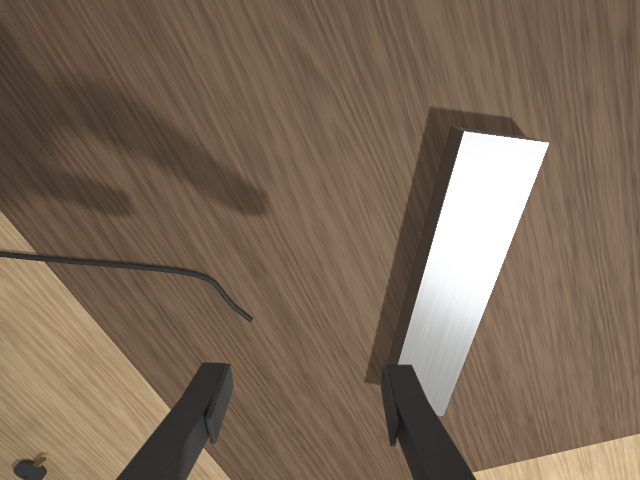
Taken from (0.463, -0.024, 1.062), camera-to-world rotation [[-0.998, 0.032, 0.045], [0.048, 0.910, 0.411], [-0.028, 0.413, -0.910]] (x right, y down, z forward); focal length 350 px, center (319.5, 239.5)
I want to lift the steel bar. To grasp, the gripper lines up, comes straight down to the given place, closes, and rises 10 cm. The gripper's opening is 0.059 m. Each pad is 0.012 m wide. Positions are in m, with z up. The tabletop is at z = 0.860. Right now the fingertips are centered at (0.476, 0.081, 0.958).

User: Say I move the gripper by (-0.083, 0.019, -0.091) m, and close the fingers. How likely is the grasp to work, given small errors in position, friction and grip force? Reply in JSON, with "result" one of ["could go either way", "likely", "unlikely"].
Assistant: {"result": "could go either way"}

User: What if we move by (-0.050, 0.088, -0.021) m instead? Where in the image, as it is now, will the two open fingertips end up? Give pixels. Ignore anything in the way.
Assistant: (355, 465) and (464, 467)

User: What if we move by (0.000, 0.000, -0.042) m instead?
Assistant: (253, 311) and (370, 312)
